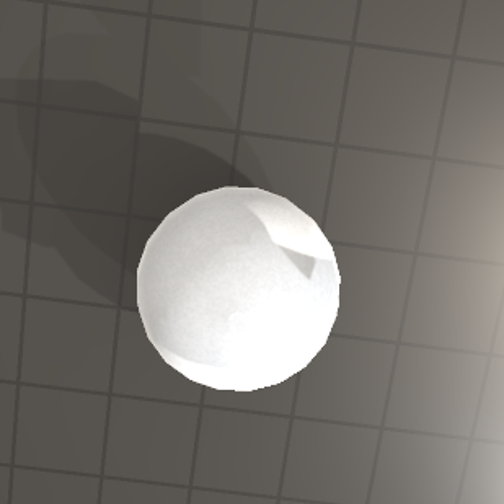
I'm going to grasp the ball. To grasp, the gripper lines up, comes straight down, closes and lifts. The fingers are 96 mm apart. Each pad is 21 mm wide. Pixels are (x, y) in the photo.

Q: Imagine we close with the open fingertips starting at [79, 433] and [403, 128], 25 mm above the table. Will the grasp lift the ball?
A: Yes.
